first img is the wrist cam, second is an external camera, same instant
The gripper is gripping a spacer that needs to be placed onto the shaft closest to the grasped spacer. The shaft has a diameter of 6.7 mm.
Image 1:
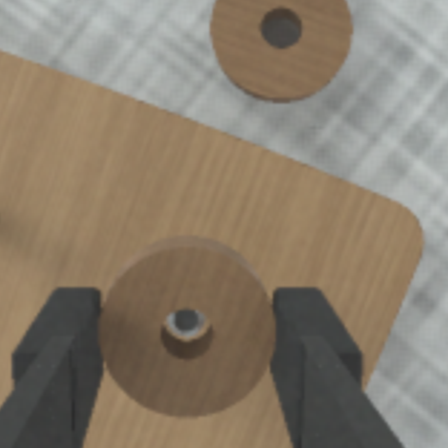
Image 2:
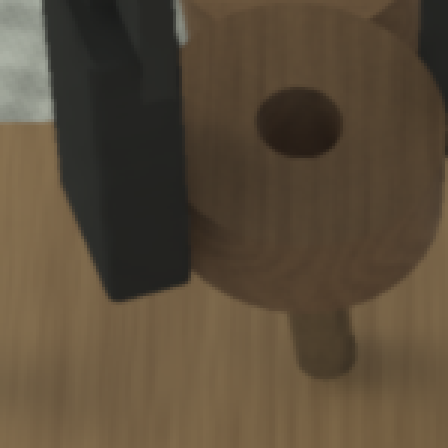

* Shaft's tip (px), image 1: (185, 319)
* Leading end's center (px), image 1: (187, 316)
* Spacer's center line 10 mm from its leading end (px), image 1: (187, 331)
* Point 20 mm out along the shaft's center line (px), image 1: (175, 338)
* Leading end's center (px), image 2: (299, 193)
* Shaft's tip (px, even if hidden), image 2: (301, 213)
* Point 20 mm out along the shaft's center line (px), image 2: (277, 81)
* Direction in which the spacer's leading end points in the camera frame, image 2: [-0.14, 0.39, 0.91]
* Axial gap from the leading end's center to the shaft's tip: 2 mm
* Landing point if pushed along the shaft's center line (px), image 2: (302, 206)
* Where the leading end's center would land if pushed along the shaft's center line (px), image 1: (188, 314)
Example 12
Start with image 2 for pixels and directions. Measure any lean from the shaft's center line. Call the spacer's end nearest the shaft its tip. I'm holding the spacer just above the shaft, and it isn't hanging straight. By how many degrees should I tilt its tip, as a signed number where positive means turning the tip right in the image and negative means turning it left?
6°
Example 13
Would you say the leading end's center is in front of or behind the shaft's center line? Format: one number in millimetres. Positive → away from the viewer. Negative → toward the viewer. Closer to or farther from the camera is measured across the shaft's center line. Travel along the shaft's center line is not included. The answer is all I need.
1
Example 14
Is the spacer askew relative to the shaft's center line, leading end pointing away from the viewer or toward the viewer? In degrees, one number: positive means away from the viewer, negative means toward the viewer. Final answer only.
5
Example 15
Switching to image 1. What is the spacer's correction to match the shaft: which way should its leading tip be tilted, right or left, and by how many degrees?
Right, 5 degrees
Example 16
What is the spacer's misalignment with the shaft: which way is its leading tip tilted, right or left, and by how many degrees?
Left, 5 degrees
